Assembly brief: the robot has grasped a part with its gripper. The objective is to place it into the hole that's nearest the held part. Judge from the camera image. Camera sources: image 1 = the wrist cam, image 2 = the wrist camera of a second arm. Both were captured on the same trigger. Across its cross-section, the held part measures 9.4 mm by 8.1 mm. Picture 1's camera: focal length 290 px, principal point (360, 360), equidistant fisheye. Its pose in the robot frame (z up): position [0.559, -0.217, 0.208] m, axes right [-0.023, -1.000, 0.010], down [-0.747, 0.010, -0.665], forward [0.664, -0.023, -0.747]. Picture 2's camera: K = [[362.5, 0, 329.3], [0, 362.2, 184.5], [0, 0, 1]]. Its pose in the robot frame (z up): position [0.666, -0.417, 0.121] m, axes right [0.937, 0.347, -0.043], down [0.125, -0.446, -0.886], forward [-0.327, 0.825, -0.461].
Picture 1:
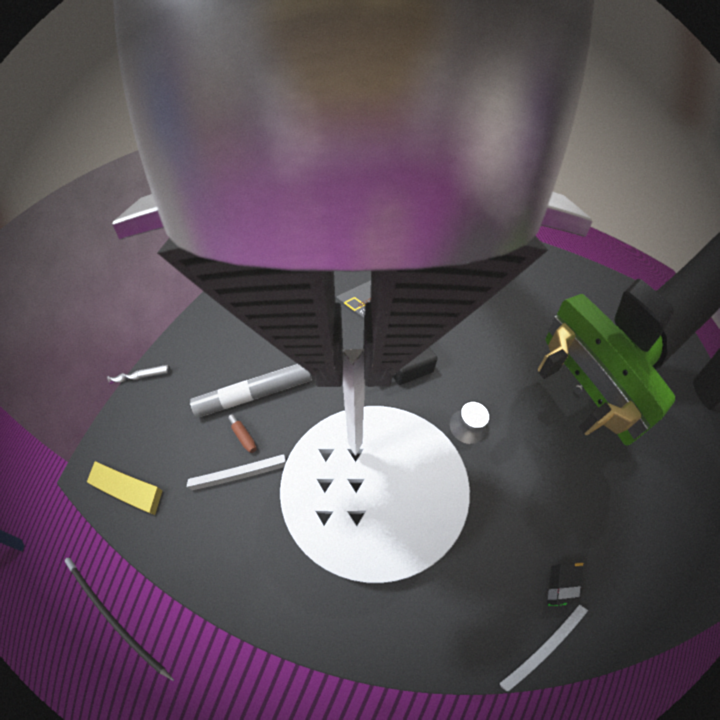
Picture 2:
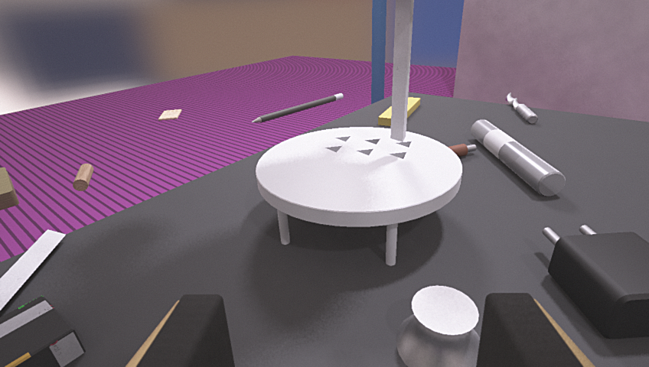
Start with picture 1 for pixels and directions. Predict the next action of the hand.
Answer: It's lined up and straight, so slide it straight in.
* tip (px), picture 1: (355, 447)
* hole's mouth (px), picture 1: (355, 453)
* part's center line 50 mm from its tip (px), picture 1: (354, 402)
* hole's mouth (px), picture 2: (399, 154)
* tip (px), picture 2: (399, 139)
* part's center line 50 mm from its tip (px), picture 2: (404, 47)
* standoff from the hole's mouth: 9.6 mm
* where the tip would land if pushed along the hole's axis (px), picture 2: (398, 154)
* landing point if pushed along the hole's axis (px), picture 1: (355, 453)
